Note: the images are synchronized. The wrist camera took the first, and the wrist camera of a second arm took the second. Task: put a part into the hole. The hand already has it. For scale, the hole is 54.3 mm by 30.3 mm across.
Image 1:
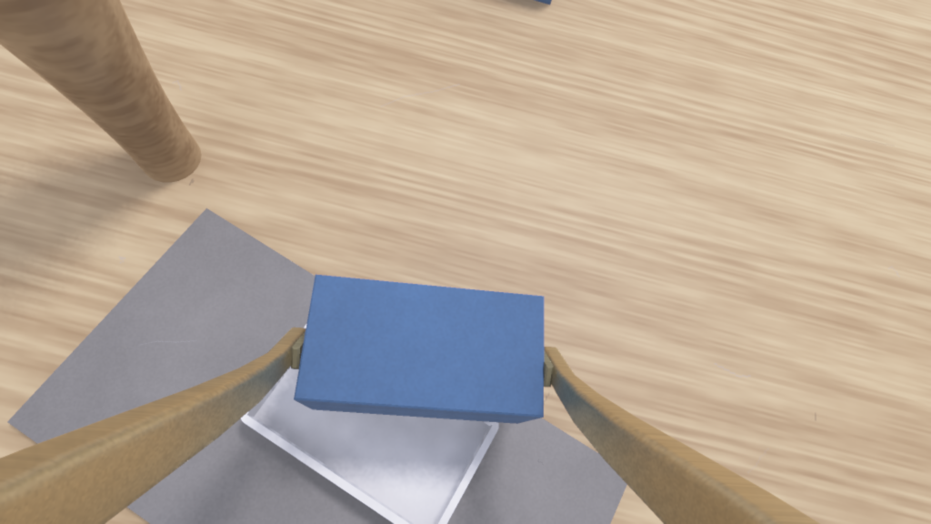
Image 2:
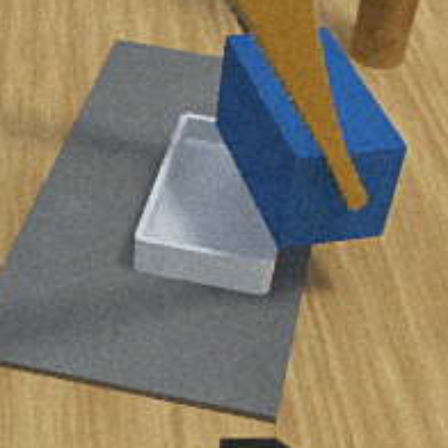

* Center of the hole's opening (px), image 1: (372, 419)
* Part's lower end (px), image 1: (421, 363)
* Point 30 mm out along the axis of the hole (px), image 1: (362, 409)
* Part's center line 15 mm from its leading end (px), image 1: (424, 353)
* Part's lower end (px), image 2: (294, 178)
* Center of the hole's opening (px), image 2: (224, 183)
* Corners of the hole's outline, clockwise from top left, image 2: (187, 117), (296, 136), (266, 259), (142, 236)
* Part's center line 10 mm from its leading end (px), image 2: (301, 143)
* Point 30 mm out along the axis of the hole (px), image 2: (238, 75)
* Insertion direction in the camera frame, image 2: [-0.05, 0.66, 0.75]
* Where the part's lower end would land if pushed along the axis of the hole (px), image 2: (289, 203)
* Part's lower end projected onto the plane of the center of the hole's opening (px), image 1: (421, 368)
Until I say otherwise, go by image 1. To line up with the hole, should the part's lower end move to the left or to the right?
Left
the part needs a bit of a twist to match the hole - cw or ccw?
cw
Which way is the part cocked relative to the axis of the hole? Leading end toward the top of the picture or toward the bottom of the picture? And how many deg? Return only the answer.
0 degrees
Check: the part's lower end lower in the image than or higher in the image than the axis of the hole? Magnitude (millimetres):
13.1 mm higher
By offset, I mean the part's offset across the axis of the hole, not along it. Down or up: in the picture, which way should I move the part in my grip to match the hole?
down
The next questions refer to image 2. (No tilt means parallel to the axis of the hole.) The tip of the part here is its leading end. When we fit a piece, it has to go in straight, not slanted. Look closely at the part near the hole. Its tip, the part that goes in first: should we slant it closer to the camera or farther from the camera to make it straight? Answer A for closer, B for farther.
A
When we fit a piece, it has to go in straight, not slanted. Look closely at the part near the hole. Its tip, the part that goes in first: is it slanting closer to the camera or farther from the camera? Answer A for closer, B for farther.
B
